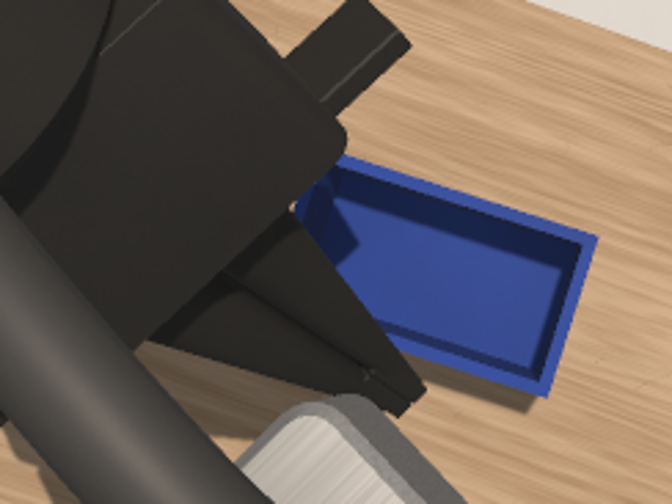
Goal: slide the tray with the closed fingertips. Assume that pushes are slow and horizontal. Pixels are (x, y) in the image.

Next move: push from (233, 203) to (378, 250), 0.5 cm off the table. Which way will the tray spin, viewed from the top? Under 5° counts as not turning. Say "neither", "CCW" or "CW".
neither

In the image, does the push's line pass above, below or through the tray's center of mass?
Through it

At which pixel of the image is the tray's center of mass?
(437, 270)
